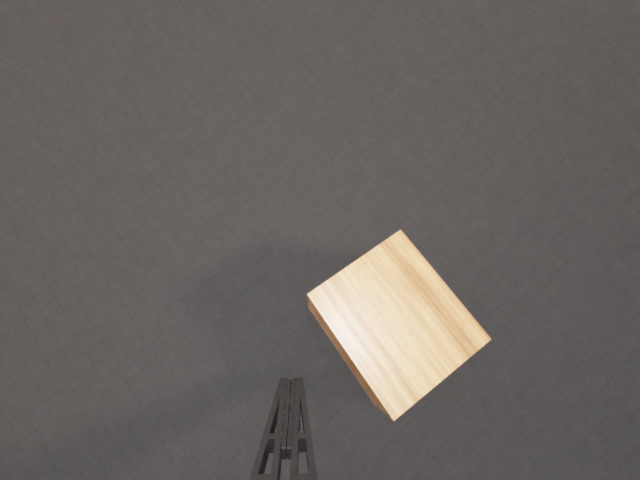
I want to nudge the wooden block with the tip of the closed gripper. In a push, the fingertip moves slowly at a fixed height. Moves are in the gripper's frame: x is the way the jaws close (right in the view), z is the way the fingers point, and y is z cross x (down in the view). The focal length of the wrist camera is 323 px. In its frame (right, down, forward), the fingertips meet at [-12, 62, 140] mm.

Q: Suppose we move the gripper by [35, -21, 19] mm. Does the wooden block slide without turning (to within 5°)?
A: No.
